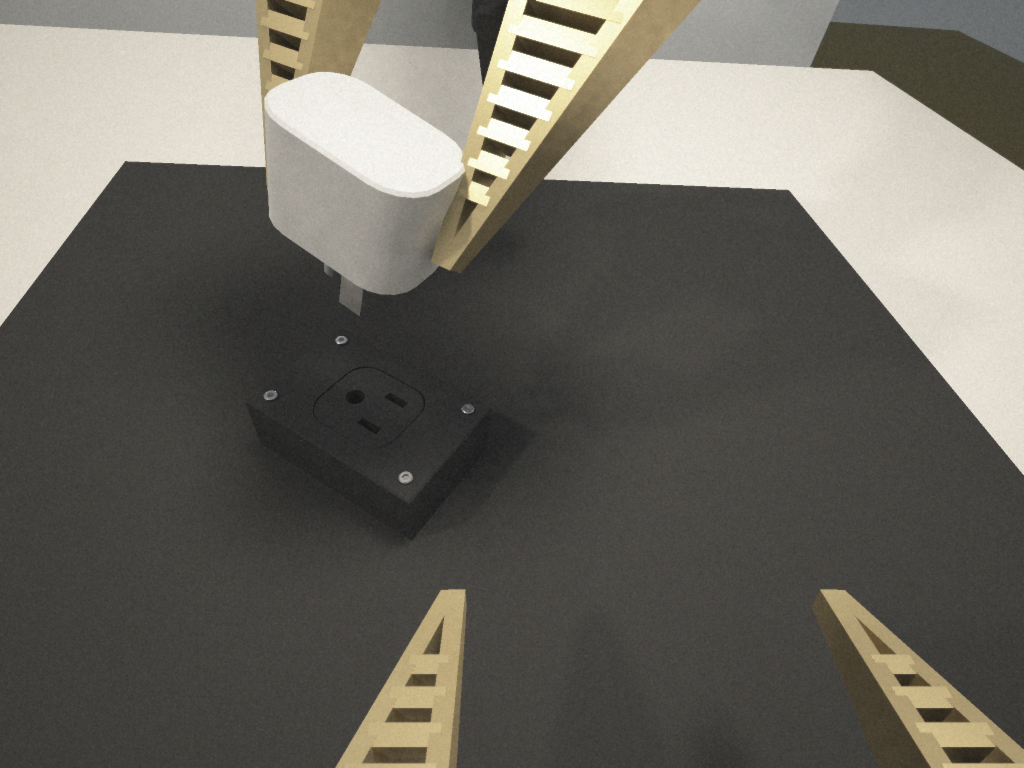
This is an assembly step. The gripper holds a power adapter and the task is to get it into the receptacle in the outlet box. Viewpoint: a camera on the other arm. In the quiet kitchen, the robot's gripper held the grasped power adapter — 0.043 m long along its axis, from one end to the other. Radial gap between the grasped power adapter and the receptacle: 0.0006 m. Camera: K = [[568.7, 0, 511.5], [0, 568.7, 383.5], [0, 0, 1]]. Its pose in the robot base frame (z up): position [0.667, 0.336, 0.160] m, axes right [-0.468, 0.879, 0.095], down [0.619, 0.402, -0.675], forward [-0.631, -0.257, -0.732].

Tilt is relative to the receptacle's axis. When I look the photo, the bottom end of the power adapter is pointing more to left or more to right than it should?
left

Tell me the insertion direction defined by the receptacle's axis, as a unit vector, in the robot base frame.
[0.00, 0.00, -1.00]

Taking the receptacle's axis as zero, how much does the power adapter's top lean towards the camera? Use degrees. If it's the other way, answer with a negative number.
9.5

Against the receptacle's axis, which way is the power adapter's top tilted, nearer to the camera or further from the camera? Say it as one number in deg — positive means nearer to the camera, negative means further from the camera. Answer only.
9.5

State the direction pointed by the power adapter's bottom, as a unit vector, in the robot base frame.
[0.00, -0.23, -0.97]

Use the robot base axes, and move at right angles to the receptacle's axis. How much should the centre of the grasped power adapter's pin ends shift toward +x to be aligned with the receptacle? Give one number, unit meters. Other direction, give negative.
0.0000

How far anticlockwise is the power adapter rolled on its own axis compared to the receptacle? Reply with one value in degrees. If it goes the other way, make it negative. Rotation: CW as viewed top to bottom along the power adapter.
1.7

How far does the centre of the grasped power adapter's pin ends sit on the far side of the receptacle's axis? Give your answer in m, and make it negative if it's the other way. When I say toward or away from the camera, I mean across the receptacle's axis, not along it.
0.0004

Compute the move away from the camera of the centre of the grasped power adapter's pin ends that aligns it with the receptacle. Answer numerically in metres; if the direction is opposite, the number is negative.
-0.0004

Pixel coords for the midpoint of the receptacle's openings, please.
[369, 405]

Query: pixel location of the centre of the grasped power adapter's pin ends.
[352, 284]

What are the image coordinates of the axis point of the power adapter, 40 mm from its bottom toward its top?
[367, 143]

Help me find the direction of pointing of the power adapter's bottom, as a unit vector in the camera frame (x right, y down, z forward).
[-0.30, 0.56, 0.77]

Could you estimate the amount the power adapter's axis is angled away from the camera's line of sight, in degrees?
43.9°

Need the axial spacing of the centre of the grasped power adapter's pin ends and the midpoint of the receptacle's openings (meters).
0.0467 m

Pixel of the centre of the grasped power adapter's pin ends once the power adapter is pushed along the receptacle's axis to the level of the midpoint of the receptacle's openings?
[368, 404]

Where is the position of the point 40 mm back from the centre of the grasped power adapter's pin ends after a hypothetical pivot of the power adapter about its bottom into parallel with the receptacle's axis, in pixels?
[329, 123]
